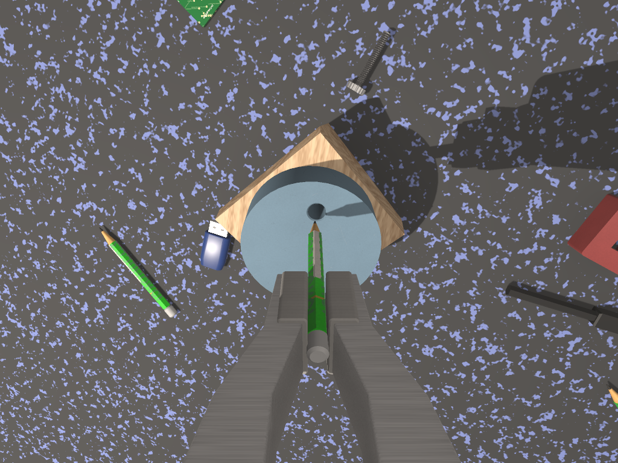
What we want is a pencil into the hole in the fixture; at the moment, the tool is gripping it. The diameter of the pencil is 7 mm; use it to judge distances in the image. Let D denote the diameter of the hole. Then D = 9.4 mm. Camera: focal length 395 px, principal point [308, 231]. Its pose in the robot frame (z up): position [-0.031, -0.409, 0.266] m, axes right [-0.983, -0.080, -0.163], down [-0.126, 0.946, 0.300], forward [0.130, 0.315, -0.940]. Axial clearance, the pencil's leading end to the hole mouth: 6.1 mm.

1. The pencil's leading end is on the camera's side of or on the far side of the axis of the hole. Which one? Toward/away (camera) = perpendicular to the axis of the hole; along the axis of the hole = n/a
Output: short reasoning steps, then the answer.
Leading end at [314, 221], hole at [316, 212]
Gap along the axis ≈ 6.1 mm
Pushed straight in, it lands at [314, 216]
Its miss has a component of 4.0 px away from the camera
Scale that way ≈ 1.73 px/mm
Offset = 4.0 / 1.73 = 2.3 mm
Final answer: Far side
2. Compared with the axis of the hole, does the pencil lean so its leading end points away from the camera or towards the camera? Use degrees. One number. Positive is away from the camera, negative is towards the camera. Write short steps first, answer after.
If it were straight, the pencil would be seen about 27° from end-on
It's seen about 27° from end-on
Its rear end leans 27 - 27 = 0°
Final answer: 0
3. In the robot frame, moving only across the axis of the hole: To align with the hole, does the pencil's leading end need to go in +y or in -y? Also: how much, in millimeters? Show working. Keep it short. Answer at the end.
Move right ≈ 1.2 mm, along [-0.98, -0.11, -0.15]
Move away from the camera ≈ -2.3 mm, along [-0.08, 0.98, -0.20]
y: 1.2 × -0.11 + -2.3 × 0.98 = -2.4 mm
Final answer: 2.4 mm -y
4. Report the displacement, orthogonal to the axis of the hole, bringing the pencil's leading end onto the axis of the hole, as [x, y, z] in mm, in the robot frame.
[-1.0, -2.4, 0.3]
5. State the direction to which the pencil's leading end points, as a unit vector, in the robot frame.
[0.17, -0.18, -0.97]
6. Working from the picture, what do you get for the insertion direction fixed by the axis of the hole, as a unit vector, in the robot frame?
[0.17, -0.18, -0.97]
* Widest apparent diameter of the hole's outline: 18 px
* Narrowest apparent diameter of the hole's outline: 16 px
